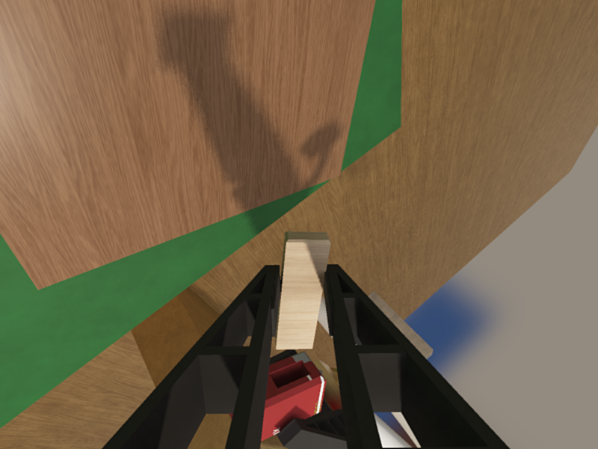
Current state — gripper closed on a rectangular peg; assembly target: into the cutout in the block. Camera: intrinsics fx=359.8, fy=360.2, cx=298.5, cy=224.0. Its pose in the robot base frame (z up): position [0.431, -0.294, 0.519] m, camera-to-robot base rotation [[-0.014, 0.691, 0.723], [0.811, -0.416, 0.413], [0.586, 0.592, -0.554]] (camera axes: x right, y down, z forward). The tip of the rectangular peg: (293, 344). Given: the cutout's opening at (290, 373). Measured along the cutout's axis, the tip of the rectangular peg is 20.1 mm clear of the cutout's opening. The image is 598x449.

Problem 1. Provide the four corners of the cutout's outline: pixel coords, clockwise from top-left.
(269, 373), (301, 360), (310, 373), (277, 387)
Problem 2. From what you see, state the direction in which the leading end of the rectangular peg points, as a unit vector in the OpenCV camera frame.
[-0.10, 0.85, 0.52]
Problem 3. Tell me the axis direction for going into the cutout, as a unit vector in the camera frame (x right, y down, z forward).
[-0.09, 0.88, 0.47]
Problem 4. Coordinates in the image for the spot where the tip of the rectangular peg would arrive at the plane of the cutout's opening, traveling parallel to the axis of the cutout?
(289, 373)
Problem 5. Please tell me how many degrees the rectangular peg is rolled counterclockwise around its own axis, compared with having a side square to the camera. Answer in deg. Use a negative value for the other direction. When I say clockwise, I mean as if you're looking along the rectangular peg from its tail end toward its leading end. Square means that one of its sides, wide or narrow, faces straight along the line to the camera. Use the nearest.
12
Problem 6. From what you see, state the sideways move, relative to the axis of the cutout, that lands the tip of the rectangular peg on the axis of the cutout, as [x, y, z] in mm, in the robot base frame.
[-0.1, -0.1, 0.3]
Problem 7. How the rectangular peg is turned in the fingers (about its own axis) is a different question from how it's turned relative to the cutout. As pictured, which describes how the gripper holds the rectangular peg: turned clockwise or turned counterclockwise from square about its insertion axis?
It's held turned counterclockwise from square.
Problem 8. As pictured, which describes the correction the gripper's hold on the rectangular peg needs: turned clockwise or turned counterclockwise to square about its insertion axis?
It needs to be turned clockwise.
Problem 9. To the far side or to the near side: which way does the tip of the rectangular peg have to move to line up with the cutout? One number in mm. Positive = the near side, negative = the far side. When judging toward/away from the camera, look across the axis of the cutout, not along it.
0.3
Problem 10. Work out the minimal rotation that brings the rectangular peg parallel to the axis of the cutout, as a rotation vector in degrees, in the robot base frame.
[0, -3, -2]
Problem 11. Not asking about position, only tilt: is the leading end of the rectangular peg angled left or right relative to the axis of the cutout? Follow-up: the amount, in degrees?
Left, 1°
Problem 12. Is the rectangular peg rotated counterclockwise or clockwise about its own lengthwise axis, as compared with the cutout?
Clockwise
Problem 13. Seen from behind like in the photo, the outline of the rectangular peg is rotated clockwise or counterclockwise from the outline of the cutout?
clockwise
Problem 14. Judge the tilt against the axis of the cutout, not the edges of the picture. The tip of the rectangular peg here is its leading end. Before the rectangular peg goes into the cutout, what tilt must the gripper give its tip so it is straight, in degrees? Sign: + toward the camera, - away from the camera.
+4°
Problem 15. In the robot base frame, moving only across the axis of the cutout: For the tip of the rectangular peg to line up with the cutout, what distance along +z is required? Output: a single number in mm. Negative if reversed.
0.3
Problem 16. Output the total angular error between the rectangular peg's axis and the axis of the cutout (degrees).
4°
